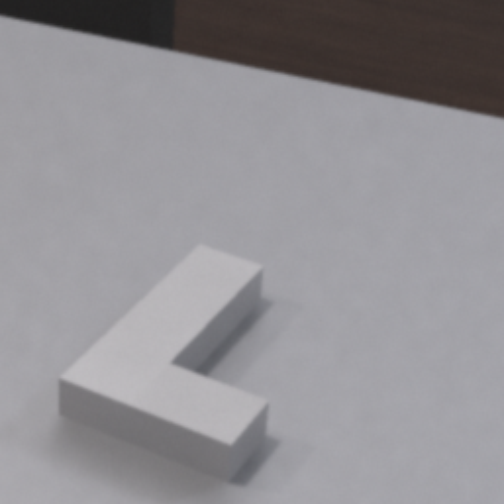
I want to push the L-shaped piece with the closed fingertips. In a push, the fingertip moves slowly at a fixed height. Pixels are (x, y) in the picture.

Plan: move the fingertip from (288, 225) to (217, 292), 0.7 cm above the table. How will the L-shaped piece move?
It slides along with almost no turn.
